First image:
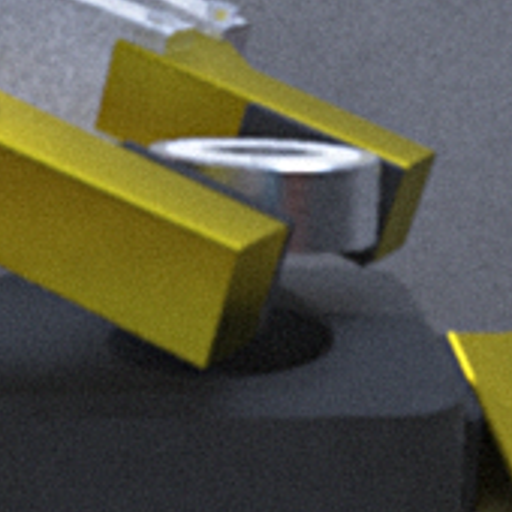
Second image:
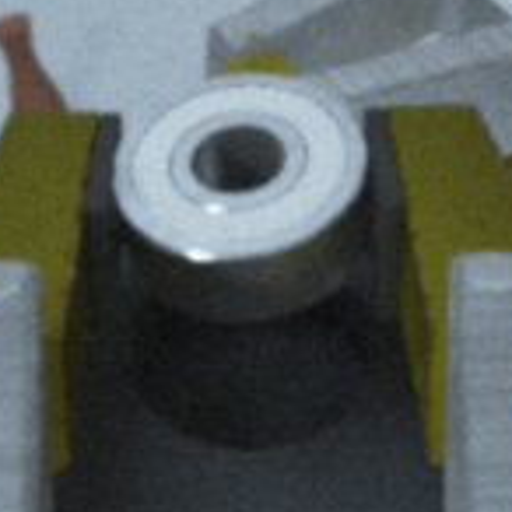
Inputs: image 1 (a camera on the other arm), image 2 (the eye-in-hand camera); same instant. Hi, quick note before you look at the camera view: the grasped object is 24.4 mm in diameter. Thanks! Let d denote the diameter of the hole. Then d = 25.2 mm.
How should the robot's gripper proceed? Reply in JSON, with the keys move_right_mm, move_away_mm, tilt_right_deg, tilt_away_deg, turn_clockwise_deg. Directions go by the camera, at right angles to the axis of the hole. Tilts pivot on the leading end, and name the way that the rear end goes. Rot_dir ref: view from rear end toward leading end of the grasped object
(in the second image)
{"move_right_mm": 0.0, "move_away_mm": -4.8, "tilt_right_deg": 6, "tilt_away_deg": 0, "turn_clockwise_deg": 0}
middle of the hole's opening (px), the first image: (220, 336)
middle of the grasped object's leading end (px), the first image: (259, 233)
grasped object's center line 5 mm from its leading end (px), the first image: (261, 186)
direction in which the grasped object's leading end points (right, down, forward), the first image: [-0.03, 0.99, 0.15]
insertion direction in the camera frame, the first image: [0.02, 0.97, 0.24]
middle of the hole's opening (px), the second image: (251, 343)
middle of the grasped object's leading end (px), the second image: (249, 222)
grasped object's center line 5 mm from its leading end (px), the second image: (242, 187)
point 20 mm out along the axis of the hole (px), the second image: (249, 204)
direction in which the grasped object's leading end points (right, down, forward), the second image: [0.12, 0.78, 0.61]
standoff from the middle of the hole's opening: 12.4 mm
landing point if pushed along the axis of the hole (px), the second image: (250, 306)
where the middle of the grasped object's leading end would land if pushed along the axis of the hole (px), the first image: (259, 343)
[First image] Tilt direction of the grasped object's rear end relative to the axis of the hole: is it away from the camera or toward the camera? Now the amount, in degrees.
away, 5.5 deg
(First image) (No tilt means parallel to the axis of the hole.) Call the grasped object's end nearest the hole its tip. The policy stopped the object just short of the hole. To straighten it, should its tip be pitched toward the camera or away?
Its tip should be pitched away from the camera.
